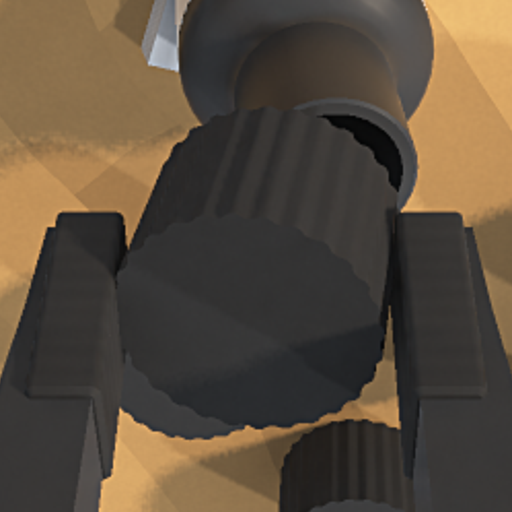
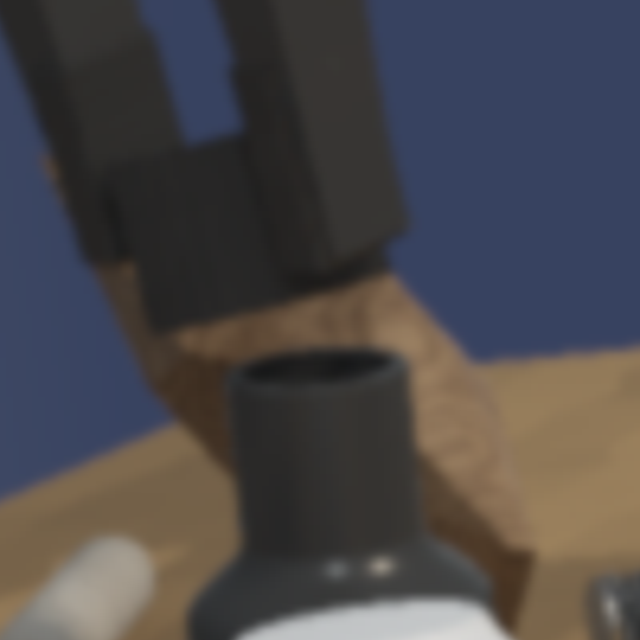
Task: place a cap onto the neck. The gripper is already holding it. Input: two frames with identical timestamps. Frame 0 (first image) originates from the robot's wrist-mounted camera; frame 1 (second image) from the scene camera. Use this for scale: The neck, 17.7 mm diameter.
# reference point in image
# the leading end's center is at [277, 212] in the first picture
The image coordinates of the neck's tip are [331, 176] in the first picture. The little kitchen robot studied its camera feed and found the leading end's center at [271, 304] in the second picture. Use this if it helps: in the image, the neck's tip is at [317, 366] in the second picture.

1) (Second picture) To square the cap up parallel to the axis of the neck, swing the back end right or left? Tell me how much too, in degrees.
Right, 10 degrees
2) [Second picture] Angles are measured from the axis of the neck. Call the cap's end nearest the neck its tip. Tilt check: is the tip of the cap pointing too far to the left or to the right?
right
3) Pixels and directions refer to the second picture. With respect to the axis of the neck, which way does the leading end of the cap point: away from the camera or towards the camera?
Towards
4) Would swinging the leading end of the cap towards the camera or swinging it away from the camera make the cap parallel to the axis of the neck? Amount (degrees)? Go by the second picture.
Away, 10 degrees
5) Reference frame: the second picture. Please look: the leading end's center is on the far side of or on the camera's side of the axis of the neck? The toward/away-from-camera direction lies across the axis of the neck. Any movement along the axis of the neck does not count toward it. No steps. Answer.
Far side
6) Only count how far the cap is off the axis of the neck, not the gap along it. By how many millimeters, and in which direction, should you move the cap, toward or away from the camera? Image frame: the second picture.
4.4 mm toward the camera
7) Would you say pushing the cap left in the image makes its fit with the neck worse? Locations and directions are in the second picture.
Yes
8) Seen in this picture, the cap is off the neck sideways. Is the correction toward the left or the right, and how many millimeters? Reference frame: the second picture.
Toward the right, 3.8 mm
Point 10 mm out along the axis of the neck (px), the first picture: [343, 236]
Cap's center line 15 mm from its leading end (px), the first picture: [249, 314]
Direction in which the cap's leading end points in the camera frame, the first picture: [0.16, -0.51, 0.84]
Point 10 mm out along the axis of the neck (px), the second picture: [308, 263]
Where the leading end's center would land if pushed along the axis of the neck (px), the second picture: [276, 359]
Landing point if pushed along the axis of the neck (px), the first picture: [273, 180]
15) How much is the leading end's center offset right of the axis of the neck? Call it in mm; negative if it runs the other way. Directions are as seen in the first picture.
-5.7
